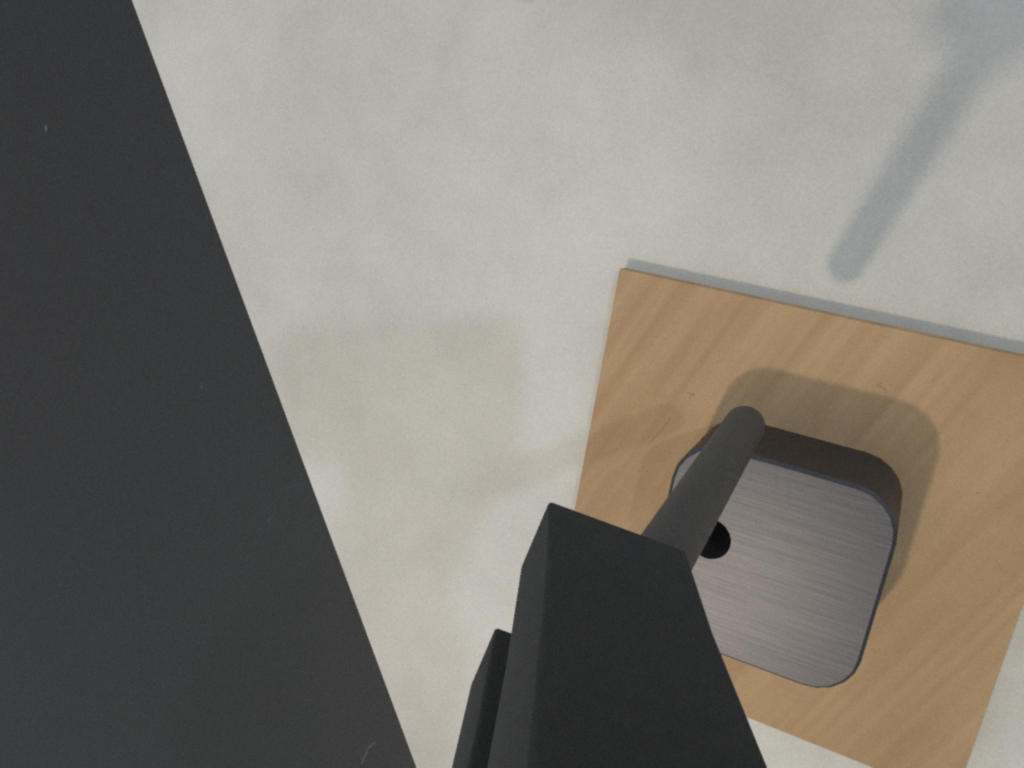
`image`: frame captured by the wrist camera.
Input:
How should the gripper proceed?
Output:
Tilt the held tube's rear end 2 degrees left, pivoting on its tip. Shift the held tube 10.1 mm left and 32.4 mm down in the image. Then slide it straight in.
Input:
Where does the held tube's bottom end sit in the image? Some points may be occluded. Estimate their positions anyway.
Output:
[744, 425]
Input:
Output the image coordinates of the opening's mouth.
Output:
[709, 538]
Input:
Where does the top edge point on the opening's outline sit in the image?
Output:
[710, 518]
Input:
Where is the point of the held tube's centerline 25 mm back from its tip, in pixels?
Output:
[721, 462]
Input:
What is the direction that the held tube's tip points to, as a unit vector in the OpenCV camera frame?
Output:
[0.39, -0.21, 0.90]
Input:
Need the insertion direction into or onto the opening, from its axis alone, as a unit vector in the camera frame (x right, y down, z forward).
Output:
[0.43, -0.18, 0.89]
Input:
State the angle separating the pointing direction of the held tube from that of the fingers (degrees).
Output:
19
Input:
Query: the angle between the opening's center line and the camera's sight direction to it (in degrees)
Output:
25
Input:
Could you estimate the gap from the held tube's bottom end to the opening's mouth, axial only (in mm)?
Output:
19.7
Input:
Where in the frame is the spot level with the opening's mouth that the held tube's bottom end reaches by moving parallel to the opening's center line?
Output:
[762, 403]
